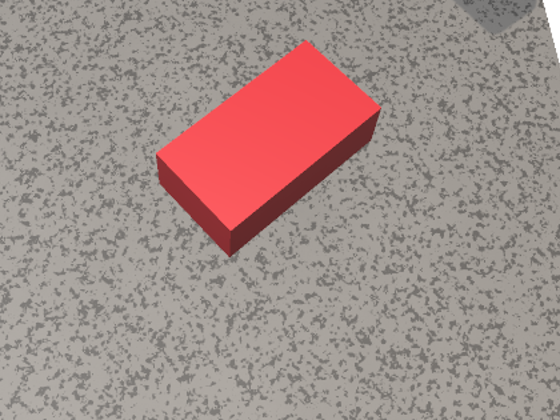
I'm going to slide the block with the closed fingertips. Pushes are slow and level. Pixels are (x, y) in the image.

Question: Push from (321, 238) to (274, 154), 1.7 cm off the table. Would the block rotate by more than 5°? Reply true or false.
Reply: false
